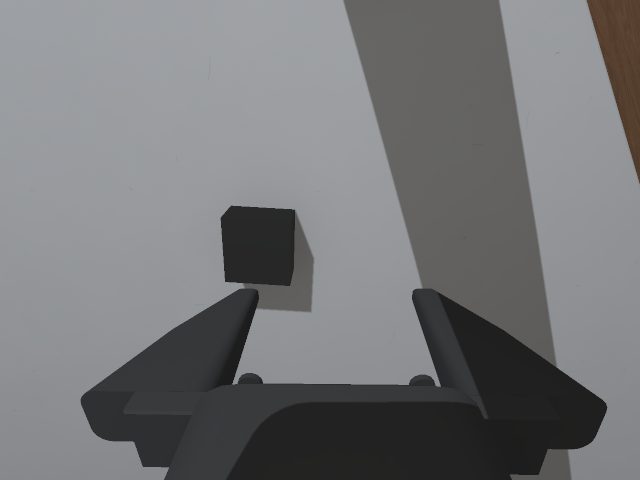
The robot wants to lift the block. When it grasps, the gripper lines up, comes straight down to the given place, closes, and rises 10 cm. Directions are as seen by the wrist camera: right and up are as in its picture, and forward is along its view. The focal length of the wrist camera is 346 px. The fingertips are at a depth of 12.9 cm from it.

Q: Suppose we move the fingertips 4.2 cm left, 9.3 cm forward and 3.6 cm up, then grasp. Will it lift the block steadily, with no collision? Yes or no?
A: Yes

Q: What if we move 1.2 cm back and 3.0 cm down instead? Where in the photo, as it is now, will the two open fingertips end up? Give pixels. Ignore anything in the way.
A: (252, 390) and (422, 392)

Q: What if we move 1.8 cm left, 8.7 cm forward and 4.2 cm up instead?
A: (253, 205) and (345, 204)
